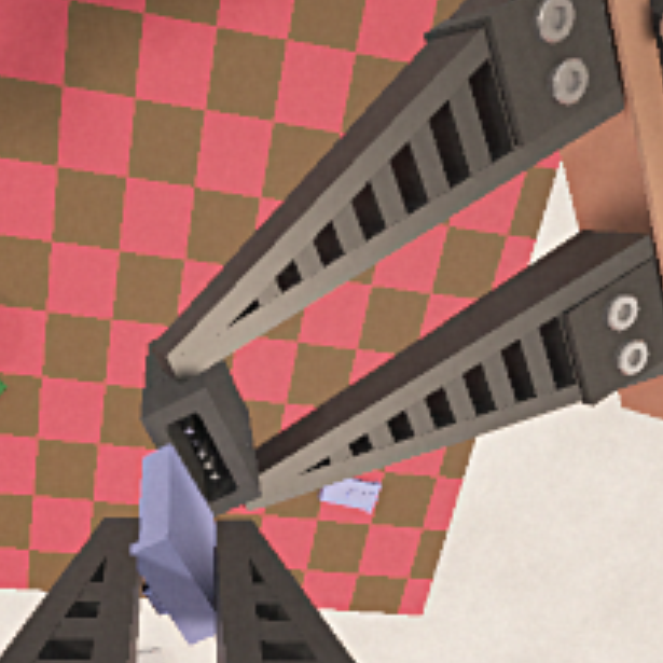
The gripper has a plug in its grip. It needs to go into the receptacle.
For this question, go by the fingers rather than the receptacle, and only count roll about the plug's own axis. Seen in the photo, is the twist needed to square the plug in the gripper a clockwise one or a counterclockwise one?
It's a clockwise twist.
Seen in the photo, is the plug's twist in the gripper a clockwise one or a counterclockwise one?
It's a counterclockwise twist.
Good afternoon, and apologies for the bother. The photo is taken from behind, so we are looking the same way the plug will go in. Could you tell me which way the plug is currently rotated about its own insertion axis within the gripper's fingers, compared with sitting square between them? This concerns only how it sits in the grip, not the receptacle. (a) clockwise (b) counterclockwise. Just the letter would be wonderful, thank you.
b
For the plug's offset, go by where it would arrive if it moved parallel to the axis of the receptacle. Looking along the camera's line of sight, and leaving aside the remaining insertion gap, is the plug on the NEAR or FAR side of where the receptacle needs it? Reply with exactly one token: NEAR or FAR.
FAR
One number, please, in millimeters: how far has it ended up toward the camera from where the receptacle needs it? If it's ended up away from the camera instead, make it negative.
-1.7 mm
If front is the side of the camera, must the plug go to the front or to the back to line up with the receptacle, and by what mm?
To the front, 1.7 mm.
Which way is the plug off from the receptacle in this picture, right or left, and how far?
Left, 3.3 mm
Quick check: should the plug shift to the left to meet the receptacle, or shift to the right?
It should shift to the right.
